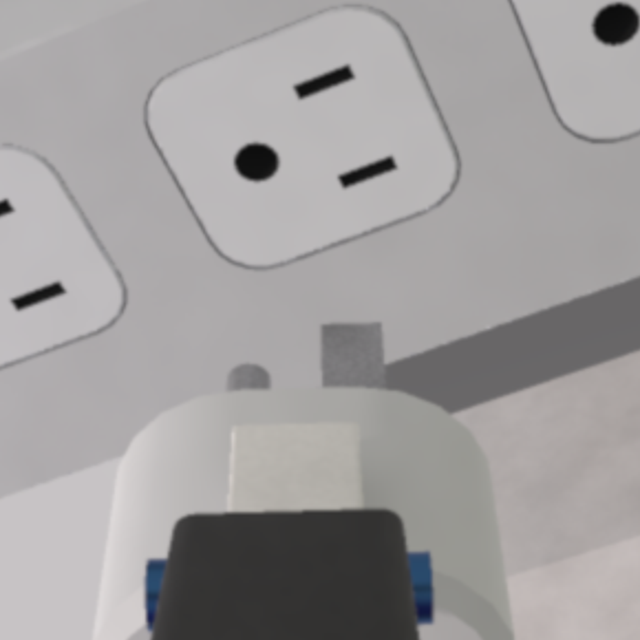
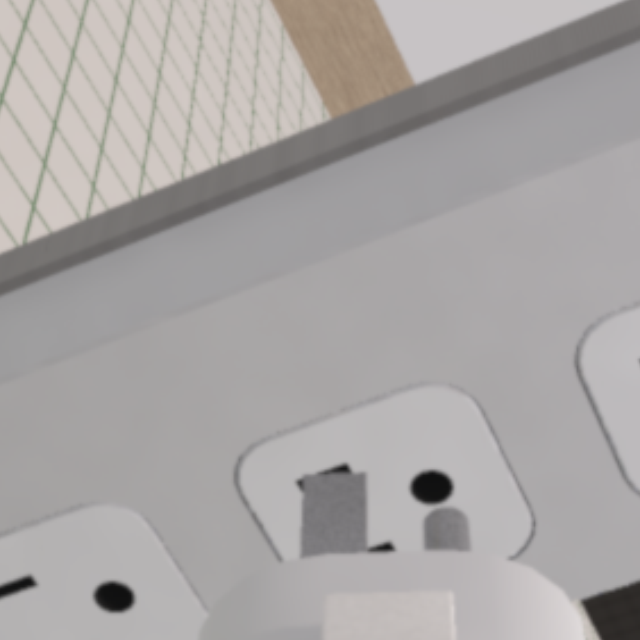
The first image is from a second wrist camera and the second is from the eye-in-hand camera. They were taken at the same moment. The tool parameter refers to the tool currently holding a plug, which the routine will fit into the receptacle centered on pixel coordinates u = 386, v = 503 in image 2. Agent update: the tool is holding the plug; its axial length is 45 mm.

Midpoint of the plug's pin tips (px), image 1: [304, 377]
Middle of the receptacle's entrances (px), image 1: [304, 144]
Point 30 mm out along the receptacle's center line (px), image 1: [309, 299]
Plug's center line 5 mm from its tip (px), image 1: [304, 406]
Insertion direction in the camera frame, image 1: [-0.01, -0.57, 0.82]
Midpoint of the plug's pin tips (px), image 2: [388, 523]
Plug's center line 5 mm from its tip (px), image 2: [389, 555]
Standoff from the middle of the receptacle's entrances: 23 mm
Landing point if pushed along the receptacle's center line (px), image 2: [389, 397]
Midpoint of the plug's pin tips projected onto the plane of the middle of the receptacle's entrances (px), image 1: [300, 254]
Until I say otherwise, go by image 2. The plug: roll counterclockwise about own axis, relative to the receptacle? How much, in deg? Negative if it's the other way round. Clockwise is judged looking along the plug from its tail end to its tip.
-21.6
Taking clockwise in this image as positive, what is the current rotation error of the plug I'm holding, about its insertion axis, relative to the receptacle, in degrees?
+21.6°
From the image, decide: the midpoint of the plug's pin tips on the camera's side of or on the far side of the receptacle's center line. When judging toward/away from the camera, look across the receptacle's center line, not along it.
Camera's side
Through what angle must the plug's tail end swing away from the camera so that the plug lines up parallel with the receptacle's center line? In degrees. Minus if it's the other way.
-1.9
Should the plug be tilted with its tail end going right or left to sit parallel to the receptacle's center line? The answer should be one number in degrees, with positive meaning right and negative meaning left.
-1.0
